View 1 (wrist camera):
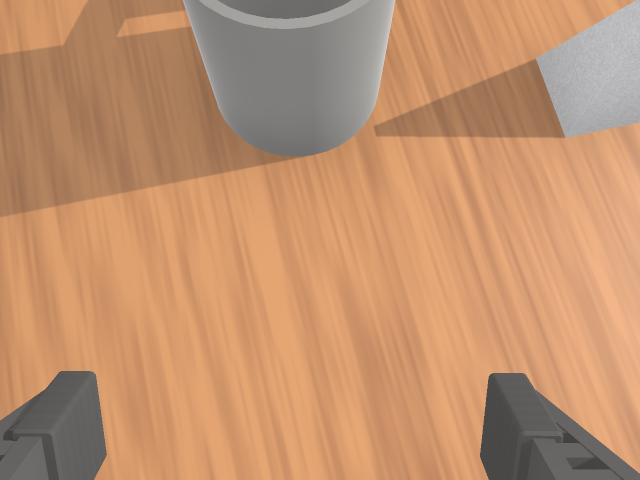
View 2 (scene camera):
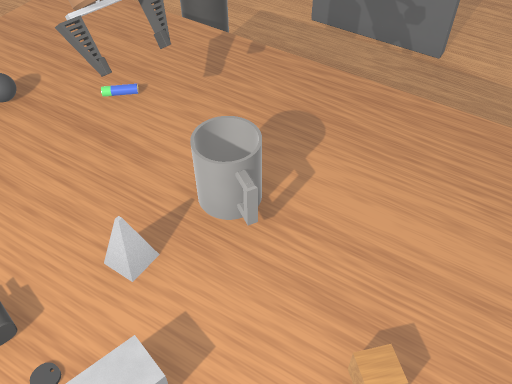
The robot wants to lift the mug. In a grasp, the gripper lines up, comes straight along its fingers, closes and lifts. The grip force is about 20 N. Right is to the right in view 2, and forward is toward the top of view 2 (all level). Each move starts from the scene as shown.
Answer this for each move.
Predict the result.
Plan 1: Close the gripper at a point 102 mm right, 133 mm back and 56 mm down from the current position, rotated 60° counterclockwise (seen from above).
A finger hits the mug on the way in.
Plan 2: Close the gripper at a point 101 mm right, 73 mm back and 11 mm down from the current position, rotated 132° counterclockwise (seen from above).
The fingers miss it, and close on air.
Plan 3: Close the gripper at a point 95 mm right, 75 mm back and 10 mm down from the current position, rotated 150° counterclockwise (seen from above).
The fingers miss it, and close on air.
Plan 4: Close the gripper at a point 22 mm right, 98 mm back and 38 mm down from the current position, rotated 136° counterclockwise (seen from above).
A finger hits the mug on the way in.
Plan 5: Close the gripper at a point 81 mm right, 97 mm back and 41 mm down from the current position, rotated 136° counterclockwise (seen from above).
It's held firmly, and lifts cleanly.
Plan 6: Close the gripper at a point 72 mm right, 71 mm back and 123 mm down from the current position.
A finger hits the table on the way in.
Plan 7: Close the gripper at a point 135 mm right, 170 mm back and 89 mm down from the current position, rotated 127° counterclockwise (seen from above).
A finger catches its edge, and pushes it aside.
